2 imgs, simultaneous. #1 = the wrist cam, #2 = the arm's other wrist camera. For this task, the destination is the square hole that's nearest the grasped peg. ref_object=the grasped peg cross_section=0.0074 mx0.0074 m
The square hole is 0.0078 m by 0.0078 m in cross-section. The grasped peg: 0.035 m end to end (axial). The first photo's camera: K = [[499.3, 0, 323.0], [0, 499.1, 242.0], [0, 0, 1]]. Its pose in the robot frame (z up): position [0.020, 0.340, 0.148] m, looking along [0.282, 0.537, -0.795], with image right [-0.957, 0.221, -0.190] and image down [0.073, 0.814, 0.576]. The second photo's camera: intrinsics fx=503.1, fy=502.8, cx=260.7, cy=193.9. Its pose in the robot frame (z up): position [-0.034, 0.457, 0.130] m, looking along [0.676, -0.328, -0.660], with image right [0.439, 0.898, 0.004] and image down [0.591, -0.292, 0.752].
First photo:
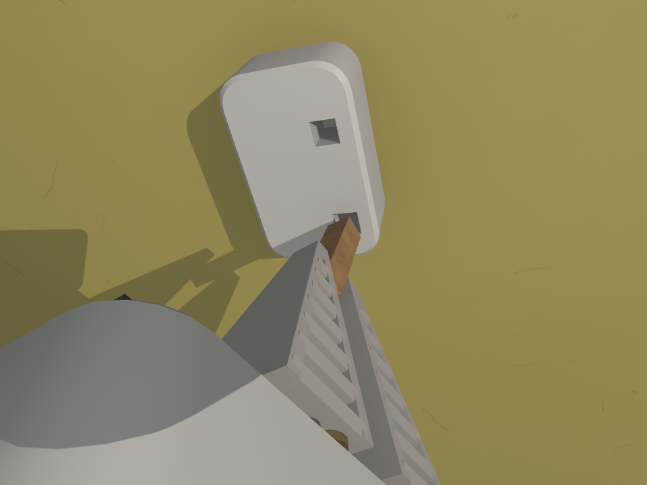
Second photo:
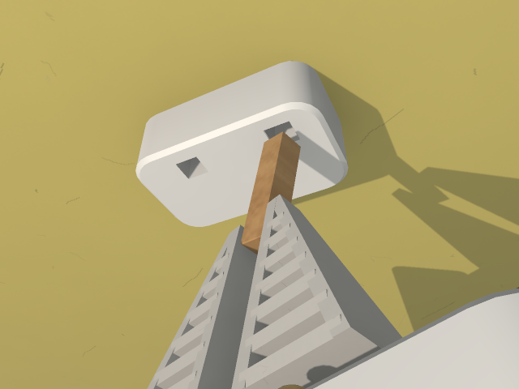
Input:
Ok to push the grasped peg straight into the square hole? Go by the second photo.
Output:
Not yet. Swing the grasped peg's rear end 10° to the right and 3° nearer to the camera, pivoting on its tip. Twist it 19° clockwise, as seen from its rear end. Then guide it straight in.
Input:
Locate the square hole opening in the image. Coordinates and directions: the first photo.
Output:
(346, 224)
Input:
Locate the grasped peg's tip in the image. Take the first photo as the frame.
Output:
(344, 230)
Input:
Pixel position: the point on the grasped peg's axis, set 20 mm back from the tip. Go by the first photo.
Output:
(332, 260)
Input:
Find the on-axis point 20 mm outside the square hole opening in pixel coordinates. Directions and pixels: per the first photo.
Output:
(335, 264)
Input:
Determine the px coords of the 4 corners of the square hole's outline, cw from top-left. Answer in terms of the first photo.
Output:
(331, 215), (356, 212), (360, 233), (336, 235)
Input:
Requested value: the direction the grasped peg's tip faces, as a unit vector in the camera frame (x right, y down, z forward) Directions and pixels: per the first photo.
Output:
[0.20, -0.42, 0.89]
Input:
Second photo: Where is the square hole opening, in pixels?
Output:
(282, 135)
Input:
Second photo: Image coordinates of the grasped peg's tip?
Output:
(282, 143)
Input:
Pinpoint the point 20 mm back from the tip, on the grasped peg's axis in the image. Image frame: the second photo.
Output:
(271, 198)
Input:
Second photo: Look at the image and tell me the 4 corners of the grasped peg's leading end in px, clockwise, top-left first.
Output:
(264, 141), (283, 130), (300, 146), (281, 156)
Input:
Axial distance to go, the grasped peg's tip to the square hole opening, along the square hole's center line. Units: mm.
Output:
4 mm
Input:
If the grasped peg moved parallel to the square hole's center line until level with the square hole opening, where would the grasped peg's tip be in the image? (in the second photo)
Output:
(282, 135)
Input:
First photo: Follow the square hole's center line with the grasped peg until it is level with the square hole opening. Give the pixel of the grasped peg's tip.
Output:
(346, 224)
